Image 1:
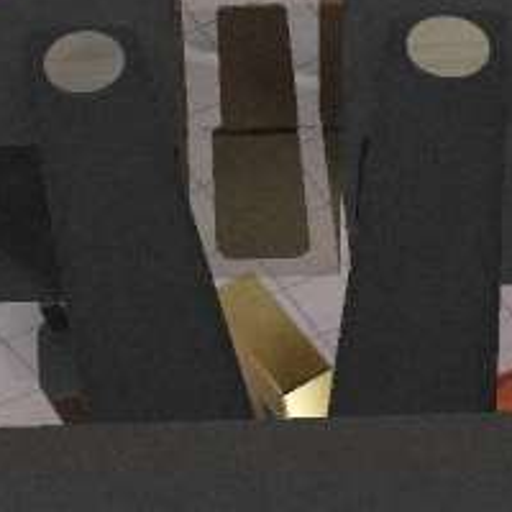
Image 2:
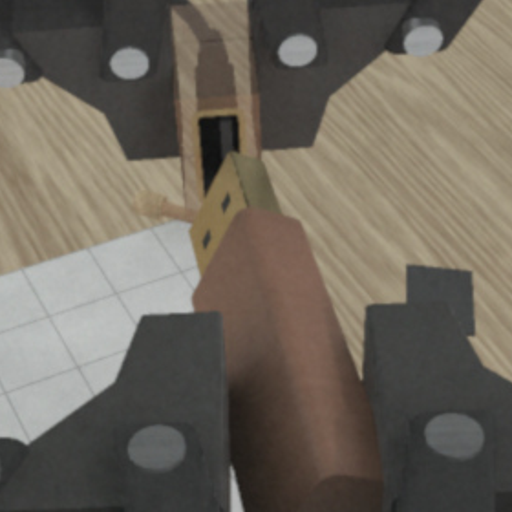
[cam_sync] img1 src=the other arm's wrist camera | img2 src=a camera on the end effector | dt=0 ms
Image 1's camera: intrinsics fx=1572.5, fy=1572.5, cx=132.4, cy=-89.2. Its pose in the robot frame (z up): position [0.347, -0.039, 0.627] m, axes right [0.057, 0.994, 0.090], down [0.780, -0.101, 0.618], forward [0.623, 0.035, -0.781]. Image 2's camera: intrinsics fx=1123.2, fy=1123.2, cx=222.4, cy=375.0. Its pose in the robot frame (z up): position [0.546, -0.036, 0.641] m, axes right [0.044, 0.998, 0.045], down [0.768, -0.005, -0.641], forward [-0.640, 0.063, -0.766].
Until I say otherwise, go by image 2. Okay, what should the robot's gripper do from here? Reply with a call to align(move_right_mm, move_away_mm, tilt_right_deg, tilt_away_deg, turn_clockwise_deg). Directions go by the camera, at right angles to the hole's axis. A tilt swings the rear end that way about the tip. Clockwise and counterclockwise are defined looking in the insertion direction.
align(-0.1, 2.9, -8, 0, -28)

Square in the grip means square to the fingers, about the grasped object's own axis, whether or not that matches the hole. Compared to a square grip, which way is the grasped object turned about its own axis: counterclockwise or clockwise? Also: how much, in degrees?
Clockwise, 28°

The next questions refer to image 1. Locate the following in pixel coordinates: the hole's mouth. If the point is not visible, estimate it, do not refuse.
(258, 186)

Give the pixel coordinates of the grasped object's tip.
(265, 328)

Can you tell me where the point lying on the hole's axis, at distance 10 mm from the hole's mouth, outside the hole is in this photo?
(261, 282)

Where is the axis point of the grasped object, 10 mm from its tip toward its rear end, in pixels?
(284, 413)

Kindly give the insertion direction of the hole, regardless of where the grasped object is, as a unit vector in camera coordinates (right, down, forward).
[-0.06, -0.83, -0.56]

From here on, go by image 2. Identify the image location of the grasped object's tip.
(225, 196)

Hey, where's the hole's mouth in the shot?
(220, 158)

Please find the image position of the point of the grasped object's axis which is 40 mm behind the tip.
(304, 453)

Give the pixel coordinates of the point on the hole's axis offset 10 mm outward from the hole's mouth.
(224, 206)

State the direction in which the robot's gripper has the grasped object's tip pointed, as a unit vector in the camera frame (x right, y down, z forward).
[-0.18, -0.70, 0.69]

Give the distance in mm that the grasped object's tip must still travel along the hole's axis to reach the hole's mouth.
12 mm

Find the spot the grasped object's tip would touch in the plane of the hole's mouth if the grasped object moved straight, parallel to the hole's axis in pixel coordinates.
(220, 138)

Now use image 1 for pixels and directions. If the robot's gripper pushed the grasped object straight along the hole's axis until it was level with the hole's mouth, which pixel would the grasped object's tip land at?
(262, 215)
